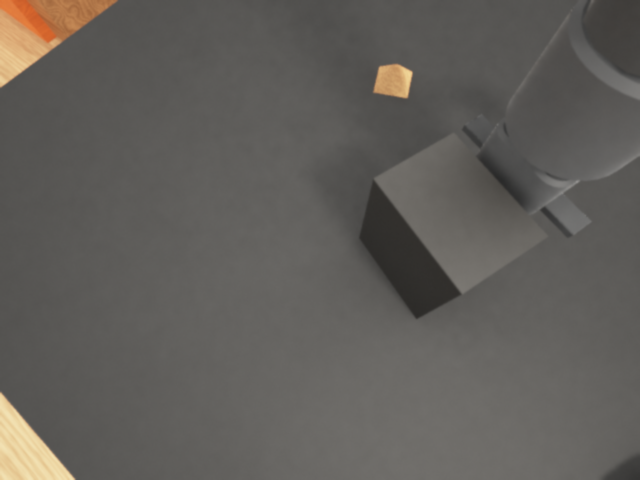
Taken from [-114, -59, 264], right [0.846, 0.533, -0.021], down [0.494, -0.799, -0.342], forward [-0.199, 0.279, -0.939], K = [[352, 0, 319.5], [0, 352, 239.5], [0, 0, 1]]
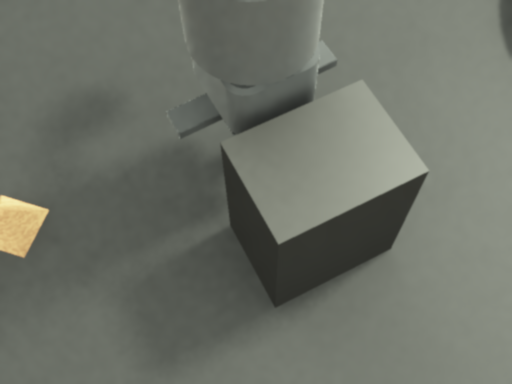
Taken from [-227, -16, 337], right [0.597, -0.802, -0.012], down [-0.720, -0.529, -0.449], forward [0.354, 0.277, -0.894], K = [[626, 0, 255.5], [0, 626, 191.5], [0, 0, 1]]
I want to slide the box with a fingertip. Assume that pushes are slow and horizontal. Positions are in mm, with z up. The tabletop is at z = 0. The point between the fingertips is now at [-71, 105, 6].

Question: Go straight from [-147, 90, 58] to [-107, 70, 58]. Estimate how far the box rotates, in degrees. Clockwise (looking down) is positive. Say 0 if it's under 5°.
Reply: 16

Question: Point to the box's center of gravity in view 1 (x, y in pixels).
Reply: [432, 237]
